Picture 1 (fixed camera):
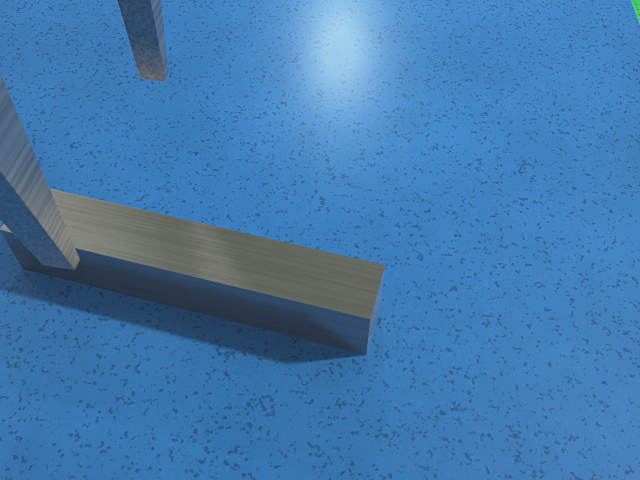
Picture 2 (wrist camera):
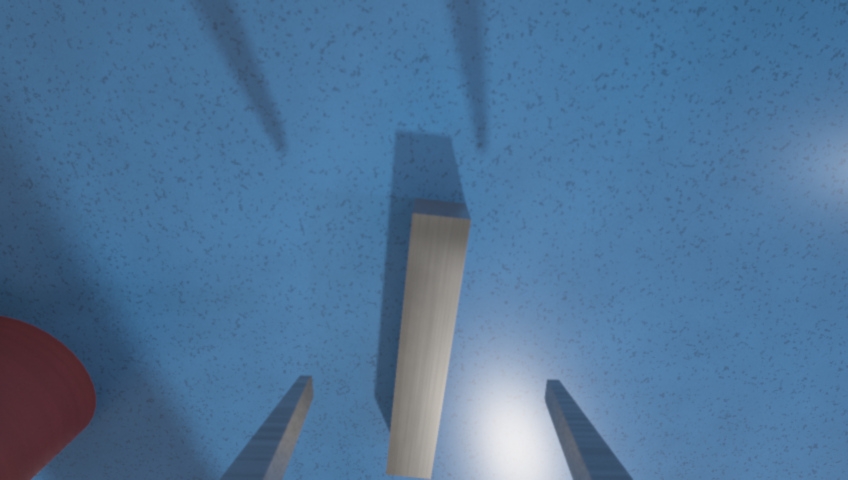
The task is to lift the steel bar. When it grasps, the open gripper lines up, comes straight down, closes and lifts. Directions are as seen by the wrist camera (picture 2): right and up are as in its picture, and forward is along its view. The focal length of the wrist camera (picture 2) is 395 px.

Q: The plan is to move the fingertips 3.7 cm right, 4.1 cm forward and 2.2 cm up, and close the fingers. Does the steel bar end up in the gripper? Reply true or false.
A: false
